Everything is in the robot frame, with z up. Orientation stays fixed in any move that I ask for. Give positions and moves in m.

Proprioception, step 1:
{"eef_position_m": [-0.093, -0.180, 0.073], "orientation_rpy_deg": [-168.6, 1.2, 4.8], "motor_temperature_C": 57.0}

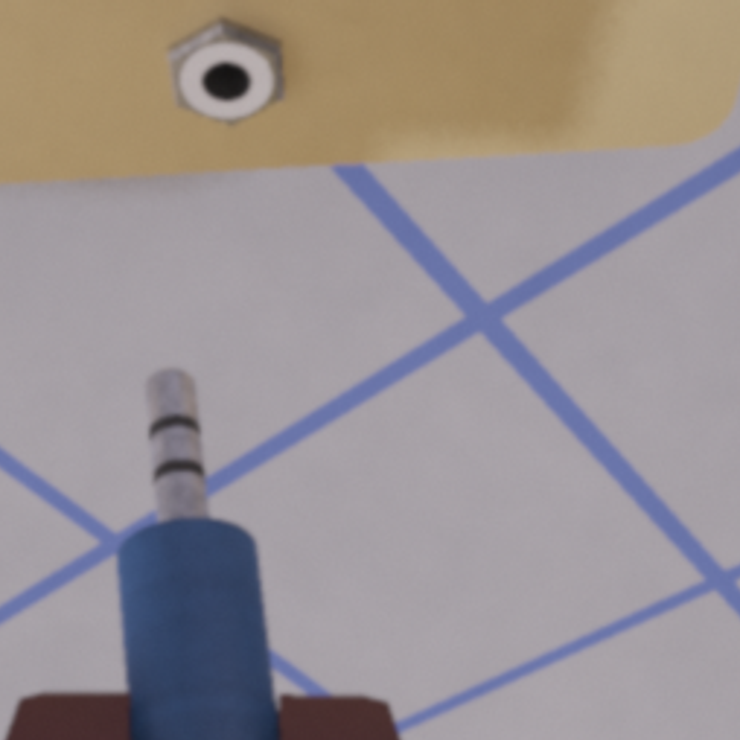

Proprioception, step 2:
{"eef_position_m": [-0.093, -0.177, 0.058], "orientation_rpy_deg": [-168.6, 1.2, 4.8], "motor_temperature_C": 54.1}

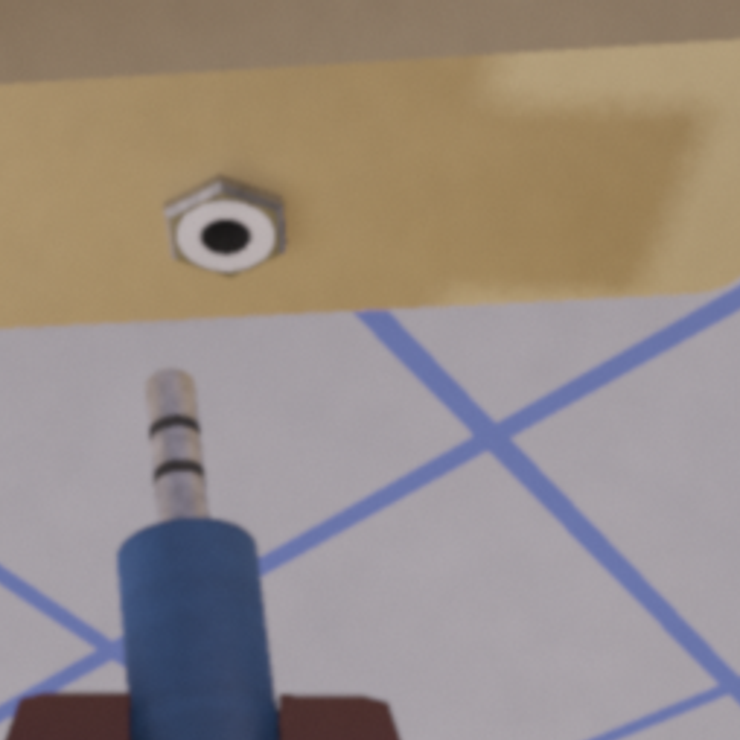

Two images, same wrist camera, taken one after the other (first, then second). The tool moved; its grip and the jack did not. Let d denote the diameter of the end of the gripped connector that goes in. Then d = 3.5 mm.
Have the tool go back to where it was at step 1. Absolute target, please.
[-0.093, -0.180, 0.073]
